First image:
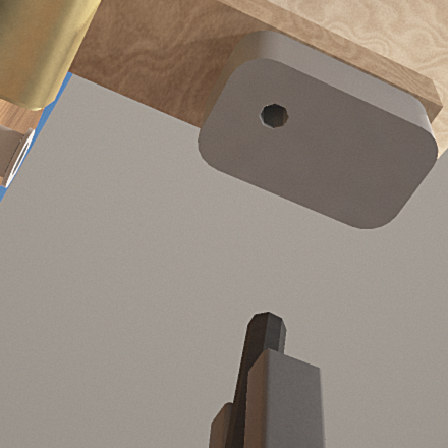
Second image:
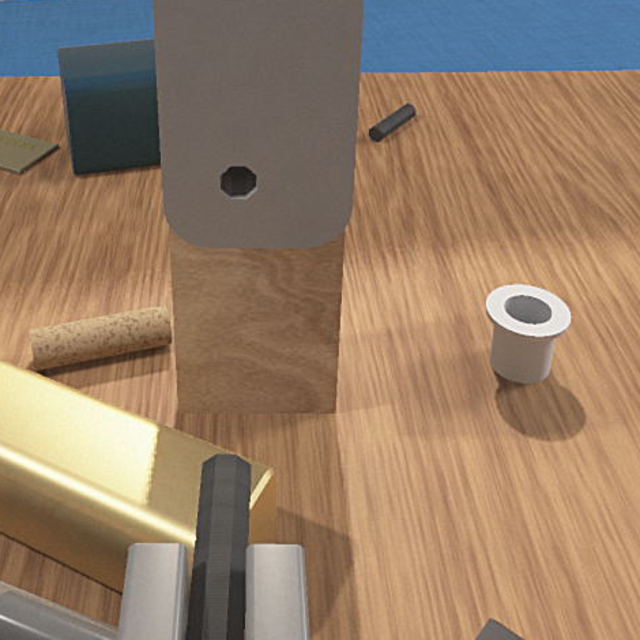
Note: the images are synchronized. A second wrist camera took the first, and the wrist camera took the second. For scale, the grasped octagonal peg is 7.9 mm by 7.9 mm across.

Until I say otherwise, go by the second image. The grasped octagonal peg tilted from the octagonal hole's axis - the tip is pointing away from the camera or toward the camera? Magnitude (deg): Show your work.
Tip at (227, 468)
20 mm back along its center line: (218, 588)
If it were straight, that would be at (224, 578)
The difference has a component of 10.9 px away from the camera
At about 4.69 px/mm, that's 10.9 / 4.69 = 2.3 mm
Its rear end leans asin(2.3 / 20) = 7° that way, so its tip points toward the camera
Final answer: toward, 7 deg

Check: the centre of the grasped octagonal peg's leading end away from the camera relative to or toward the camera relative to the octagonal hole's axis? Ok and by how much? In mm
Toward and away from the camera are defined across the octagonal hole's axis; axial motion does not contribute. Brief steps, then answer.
The second image: tip at (227, 468), octagonal hole at (238, 182)
The first image: tip at (267, 325), octagonal hole at (274, 116)
Let g be the gap along the axis, d the offset away from the second image's camera, and s the offset to the right in the second image
s ≈ -1.2 mm
In the second image it looks 46.1 mm out along the axis: 0.51 g + 0.86 d = 46.1
In the first image it looks 45.5 mm out along the axis: 0.52 g - 0.39 d + 0.76 s = 45.5
Solving: g = 89.6 mm, d = 0.5 mm
Final answer: away, 0.5 mm
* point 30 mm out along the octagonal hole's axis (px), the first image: (272, 168)
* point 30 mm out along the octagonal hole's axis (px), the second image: (237, 251)
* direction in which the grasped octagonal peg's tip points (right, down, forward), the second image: [0.05, -0.54, 0.84]
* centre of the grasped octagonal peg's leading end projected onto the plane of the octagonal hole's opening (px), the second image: (233, 184)
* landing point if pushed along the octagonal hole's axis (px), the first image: (274, 112)
